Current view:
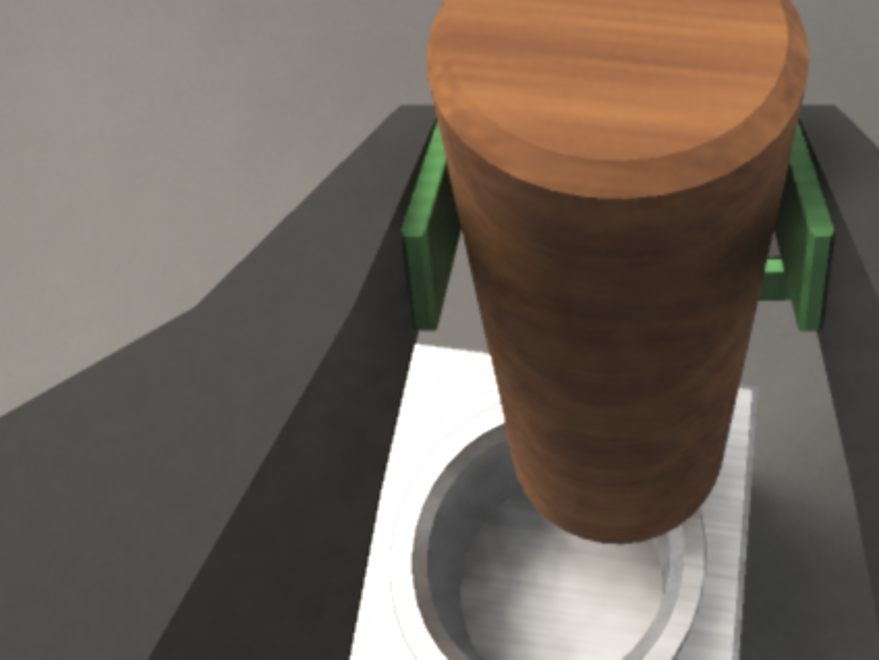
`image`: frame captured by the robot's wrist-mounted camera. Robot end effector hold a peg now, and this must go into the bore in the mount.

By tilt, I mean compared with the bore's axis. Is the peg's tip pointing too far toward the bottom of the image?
Yes
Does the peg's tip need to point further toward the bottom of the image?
No
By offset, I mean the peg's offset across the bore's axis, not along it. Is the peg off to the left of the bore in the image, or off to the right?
It's off to the right.
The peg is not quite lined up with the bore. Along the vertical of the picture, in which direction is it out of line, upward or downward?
Upward
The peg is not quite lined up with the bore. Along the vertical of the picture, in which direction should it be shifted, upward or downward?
Downward
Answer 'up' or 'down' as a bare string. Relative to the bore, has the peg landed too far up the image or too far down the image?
up
